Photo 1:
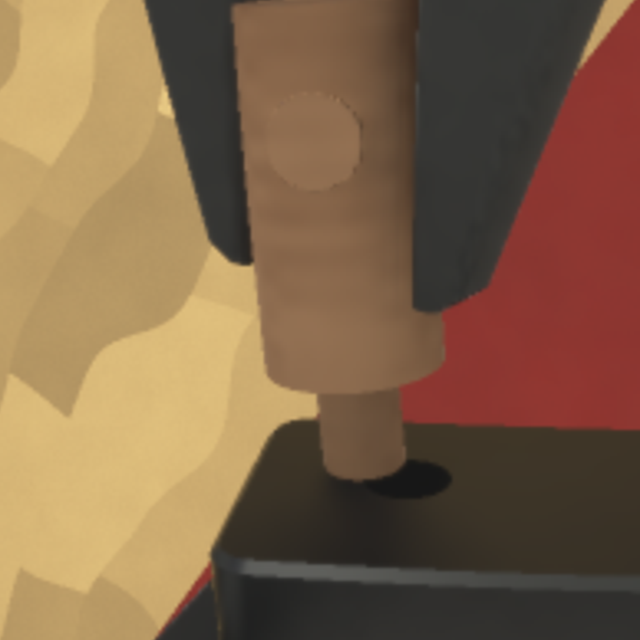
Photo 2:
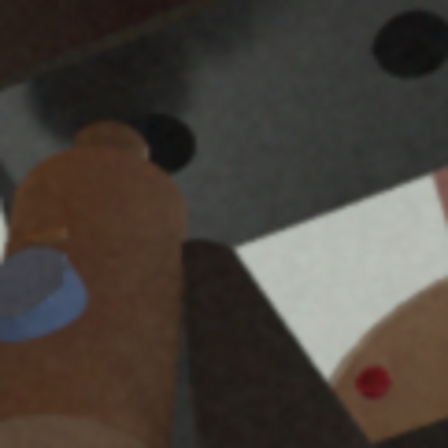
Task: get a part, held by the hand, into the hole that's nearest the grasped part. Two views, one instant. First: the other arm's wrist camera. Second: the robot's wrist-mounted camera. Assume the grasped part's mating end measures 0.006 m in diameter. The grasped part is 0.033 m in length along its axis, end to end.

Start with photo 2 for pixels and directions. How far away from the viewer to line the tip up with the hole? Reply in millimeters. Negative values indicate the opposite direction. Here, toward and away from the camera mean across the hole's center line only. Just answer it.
0
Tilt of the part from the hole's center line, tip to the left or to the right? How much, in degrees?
right, 4.3 degrees
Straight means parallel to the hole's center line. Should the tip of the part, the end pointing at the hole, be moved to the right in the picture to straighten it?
No
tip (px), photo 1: (365, 463)
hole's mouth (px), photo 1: (408, 479)
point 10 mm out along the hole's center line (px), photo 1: (405, 349)
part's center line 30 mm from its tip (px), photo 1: (331, 49)
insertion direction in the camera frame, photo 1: [-0.04, 0.95, 0.31]
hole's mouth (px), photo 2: (156, 146)
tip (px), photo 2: (109, 150)
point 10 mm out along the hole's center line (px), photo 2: (158, 229)
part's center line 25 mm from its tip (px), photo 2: (75, 384)
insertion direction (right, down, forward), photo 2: [-0.01, -0.45, 0.89]
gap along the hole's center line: 0 mm
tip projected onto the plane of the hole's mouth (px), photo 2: (109, 147)
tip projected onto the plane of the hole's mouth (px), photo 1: (365, 468)
